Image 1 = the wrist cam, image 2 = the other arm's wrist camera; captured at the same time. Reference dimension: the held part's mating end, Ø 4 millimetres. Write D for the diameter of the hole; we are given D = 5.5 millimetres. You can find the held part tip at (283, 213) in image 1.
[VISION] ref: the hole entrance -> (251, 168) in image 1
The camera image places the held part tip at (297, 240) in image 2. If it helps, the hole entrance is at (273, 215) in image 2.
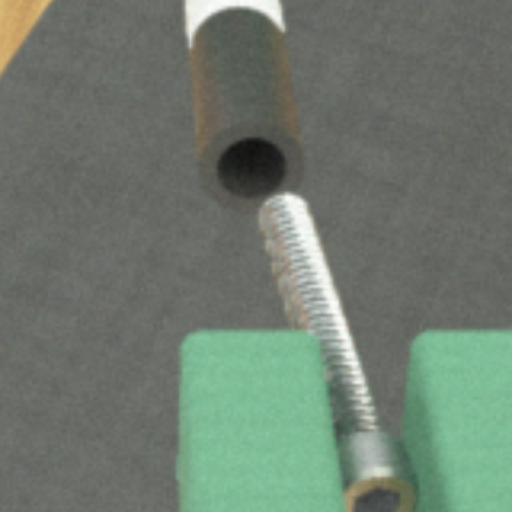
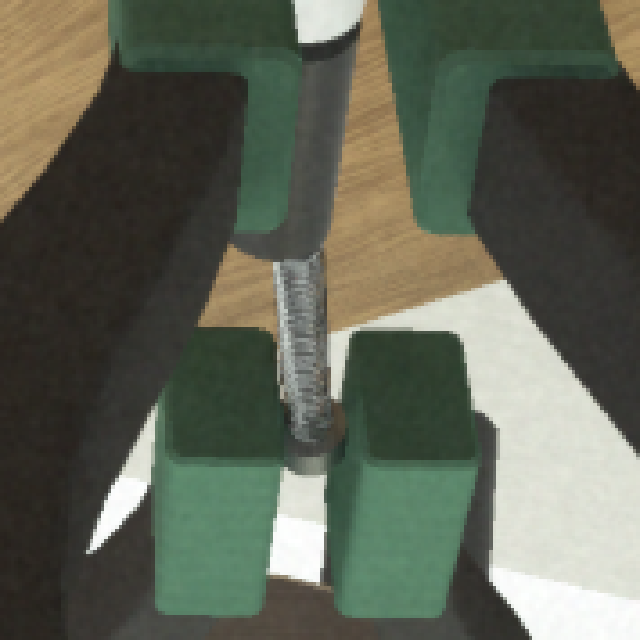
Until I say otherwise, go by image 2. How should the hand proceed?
Swing the held part's back end 6 degrees to the left and 7 degrees toward the viewer, pivoting on its tip. Shift the held part 1.9 mm to the left and 1.7 mm toward the viewer. Then guide it straight in.
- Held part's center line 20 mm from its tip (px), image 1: (338, 387)
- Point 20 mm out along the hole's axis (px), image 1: (269, 312)
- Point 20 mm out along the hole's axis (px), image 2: (252, 381)
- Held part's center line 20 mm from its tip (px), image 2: (305, 376)
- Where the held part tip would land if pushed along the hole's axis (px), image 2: (302, 201)
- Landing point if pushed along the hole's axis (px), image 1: (279, 183)
